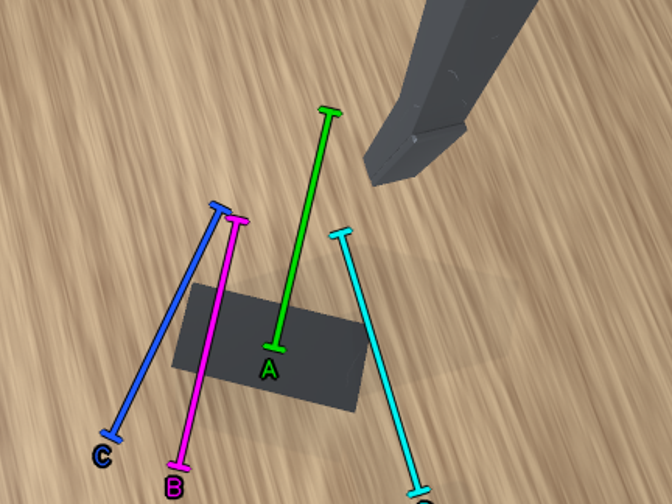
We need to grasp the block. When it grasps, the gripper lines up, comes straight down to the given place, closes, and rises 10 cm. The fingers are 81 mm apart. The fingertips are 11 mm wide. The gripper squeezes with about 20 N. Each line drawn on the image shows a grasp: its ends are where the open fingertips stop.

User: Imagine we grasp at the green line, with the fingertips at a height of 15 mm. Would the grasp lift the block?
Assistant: No
